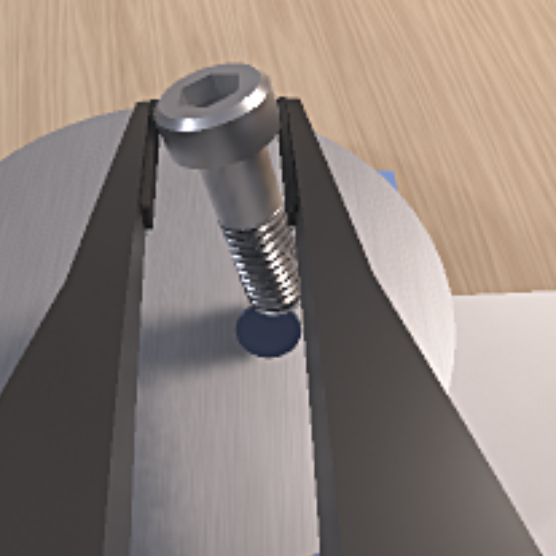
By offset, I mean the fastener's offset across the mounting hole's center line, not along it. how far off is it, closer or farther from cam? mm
farther, 4.4 mm
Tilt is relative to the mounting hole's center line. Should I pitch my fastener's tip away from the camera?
Yes.
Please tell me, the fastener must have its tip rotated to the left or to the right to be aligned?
To the left.
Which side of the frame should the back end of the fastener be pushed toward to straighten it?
Right
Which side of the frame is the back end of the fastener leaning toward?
Left
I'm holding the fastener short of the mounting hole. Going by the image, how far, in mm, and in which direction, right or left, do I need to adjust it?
2.0 mm, left
